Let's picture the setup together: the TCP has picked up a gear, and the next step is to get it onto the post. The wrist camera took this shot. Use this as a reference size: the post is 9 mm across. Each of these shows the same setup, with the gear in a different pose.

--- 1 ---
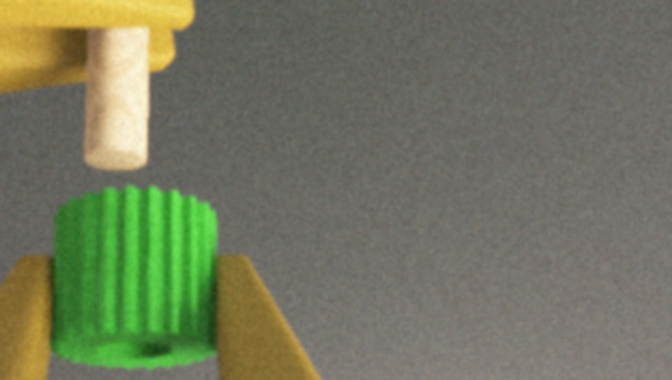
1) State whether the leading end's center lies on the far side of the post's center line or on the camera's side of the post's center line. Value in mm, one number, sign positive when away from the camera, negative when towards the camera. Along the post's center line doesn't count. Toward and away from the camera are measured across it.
0.2
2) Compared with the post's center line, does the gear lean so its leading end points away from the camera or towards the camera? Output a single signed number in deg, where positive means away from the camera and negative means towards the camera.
7

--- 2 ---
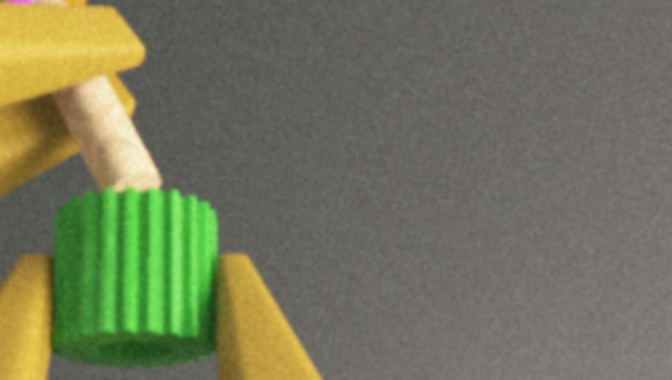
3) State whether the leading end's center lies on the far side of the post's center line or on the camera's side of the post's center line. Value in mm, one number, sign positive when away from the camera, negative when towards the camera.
-3.6
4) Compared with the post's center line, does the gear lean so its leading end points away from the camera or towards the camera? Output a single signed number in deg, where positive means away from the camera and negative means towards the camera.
-4

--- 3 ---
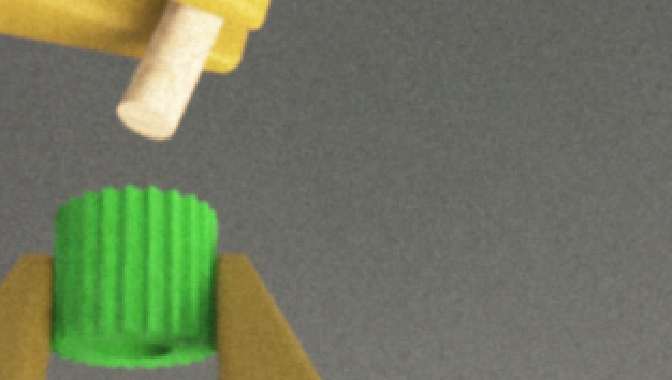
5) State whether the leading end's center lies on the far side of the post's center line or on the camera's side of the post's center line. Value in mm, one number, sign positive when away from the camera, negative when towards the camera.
-1.7

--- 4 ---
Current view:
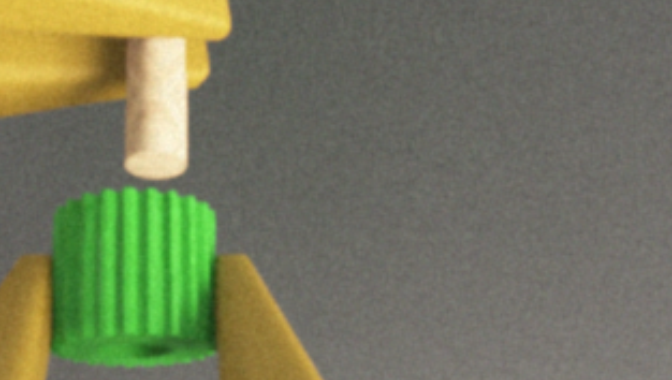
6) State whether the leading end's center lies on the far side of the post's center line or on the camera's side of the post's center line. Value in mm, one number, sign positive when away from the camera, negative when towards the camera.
0.2
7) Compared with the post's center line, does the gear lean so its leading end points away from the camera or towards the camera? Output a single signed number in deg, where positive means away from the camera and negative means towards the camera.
-2

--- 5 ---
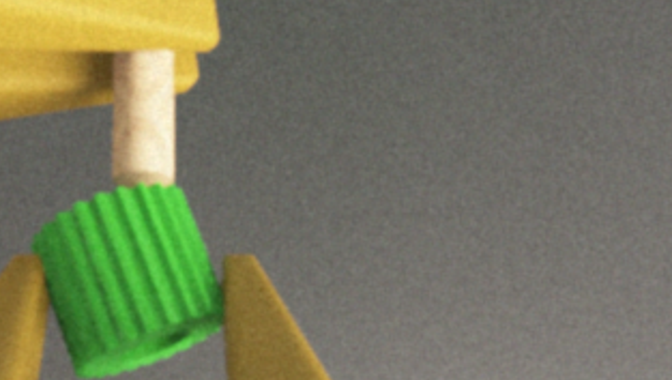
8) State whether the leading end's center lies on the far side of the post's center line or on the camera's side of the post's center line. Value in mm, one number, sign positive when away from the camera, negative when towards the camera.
-1.3
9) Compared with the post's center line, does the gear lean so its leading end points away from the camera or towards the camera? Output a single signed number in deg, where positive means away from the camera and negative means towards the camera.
4

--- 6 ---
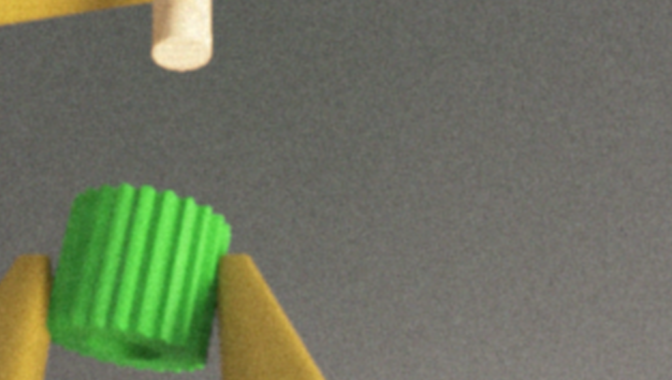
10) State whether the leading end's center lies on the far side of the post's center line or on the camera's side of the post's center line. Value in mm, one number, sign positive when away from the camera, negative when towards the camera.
-0.6
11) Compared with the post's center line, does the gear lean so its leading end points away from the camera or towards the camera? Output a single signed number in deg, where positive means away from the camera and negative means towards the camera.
0

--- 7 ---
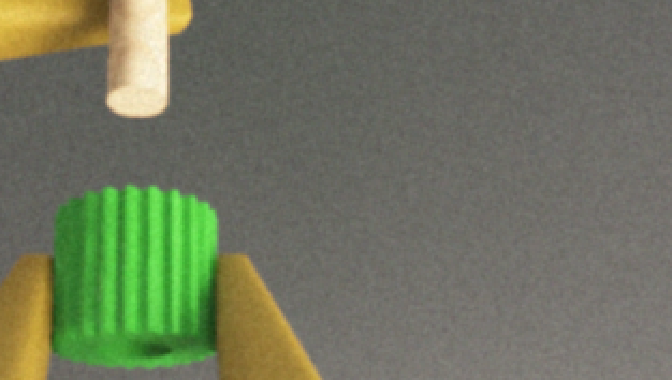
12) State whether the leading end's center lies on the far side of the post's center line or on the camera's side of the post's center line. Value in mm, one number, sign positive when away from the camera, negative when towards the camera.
0.0
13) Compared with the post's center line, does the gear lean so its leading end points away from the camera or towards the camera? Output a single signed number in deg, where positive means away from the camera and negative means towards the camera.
0

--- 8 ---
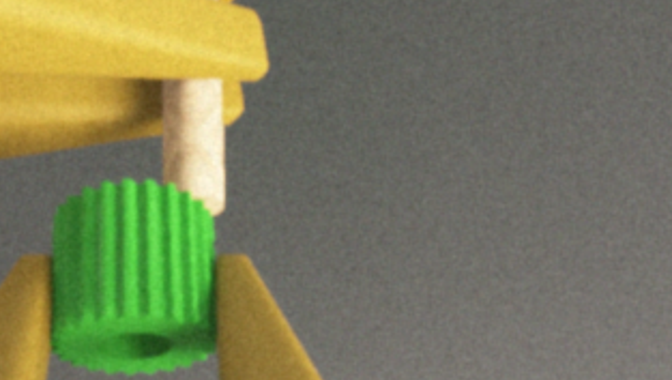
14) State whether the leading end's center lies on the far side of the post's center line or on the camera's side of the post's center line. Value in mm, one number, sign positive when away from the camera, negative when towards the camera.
-0.5
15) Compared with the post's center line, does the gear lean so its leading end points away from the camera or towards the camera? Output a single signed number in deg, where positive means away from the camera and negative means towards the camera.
7
